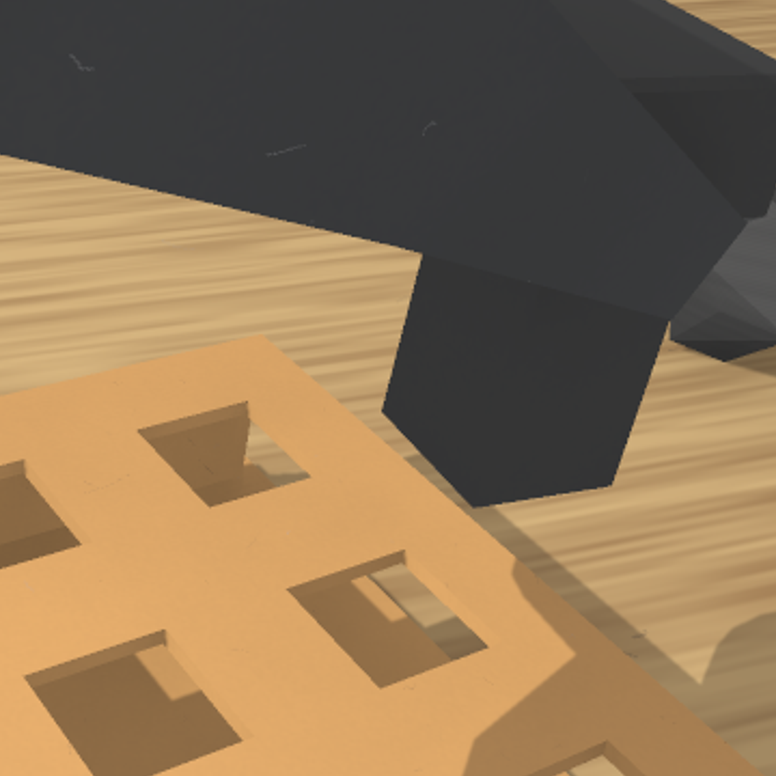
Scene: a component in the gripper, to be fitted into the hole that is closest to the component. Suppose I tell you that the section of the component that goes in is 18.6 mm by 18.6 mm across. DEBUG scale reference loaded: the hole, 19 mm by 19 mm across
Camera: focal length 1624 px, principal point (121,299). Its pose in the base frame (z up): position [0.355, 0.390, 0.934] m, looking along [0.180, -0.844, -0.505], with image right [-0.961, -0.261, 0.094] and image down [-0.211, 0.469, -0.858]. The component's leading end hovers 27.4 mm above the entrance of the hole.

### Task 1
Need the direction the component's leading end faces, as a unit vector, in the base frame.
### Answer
[0.04, 0.04, -1.00]
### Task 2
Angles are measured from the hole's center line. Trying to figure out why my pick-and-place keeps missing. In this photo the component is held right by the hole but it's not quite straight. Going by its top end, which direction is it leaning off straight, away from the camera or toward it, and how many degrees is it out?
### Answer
Away from the camera, 2°
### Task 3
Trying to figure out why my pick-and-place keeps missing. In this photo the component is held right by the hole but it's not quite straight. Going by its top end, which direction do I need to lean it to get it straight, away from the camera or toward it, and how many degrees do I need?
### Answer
Toward the camera, 2°
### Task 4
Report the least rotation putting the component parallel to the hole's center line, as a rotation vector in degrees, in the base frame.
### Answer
[-2, 2, 0]
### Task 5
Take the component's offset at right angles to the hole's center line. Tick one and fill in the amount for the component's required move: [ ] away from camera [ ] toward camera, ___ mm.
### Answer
Away from camera, 1 mm
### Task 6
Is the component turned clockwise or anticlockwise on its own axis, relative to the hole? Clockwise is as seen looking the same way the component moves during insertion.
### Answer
clockwise
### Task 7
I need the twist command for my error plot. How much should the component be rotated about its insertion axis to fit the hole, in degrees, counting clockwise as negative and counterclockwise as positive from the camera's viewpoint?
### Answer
7°
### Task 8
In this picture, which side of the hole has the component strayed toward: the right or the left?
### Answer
It has strayed toward the right.
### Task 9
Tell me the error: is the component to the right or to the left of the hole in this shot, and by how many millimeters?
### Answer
To the right, 7 millimeters
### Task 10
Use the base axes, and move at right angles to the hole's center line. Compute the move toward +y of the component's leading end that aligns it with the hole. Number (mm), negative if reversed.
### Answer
-2
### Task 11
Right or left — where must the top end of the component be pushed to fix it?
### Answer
It must be pushed to the left.
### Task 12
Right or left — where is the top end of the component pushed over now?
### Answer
It is pushed over to the right.
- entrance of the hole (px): (393,615)
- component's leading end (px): (493,452)
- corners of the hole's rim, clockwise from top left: (285,588), (405,549), (503,641), (380,689)
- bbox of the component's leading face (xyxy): [387, 402, 602, 508]
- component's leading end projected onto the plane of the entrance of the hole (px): (445,637)
